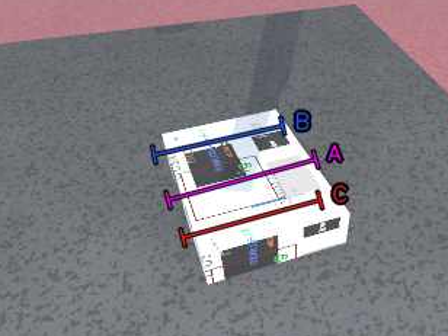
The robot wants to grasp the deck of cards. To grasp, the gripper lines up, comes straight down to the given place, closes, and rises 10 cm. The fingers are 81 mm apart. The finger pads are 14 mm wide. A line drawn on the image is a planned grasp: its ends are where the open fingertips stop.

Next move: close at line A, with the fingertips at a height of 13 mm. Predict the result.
It's held firmly, and lifts cleanly.
